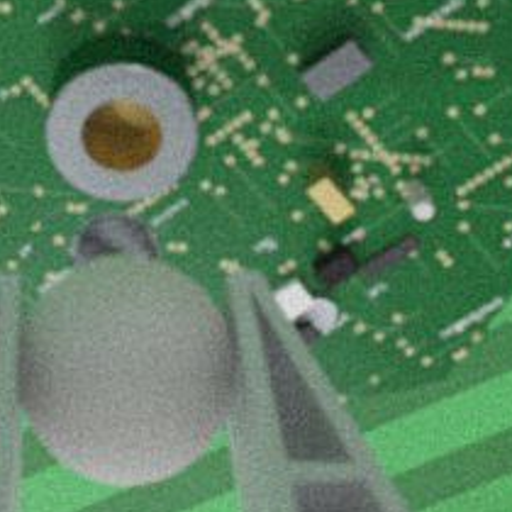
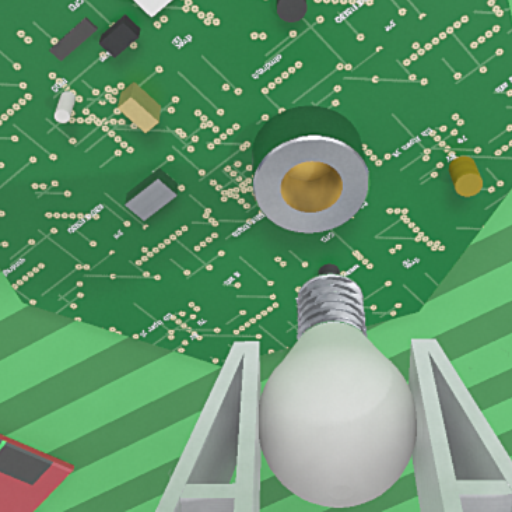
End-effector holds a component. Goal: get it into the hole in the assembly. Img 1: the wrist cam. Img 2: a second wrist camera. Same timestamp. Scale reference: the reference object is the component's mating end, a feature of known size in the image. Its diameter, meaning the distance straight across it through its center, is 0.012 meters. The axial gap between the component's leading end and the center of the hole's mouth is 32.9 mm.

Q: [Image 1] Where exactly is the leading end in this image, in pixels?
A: (115, 248)
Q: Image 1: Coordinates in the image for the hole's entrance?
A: (121, 136)
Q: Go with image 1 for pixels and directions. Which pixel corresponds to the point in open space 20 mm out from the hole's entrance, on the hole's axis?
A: (121, 202)
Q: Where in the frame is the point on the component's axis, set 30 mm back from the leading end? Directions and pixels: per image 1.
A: (127, 385)
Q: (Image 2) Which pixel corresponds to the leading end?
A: (329, 295)
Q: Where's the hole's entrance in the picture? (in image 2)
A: (311, 187)
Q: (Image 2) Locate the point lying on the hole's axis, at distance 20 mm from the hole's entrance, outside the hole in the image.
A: (319, 247)
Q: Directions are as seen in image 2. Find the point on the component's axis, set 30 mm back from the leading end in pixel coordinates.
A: (337, 439)
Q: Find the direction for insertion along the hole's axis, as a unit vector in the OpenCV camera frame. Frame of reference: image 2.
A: [-0.06, -0.52, 0.85]
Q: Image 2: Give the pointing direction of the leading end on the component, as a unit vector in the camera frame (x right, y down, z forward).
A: [-0.01, -0.57, 0.82]
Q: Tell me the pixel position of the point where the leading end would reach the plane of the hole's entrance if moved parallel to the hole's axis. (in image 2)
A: (315, 190)
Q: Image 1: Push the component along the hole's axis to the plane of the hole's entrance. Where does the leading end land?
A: (116, 131)
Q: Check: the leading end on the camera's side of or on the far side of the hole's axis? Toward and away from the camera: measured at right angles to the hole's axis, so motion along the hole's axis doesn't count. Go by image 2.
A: far side
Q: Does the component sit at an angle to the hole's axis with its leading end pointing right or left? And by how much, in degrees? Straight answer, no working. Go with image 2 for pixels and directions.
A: right, 3 deg
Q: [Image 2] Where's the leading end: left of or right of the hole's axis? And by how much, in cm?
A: right, 0.07 cm
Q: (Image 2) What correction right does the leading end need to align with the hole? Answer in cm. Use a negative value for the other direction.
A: -0.07
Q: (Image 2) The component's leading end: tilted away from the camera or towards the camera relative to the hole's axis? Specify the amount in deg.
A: towards, 3 deg
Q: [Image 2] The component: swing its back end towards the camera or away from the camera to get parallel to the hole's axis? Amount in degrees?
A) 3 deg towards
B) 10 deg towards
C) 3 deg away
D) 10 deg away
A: A
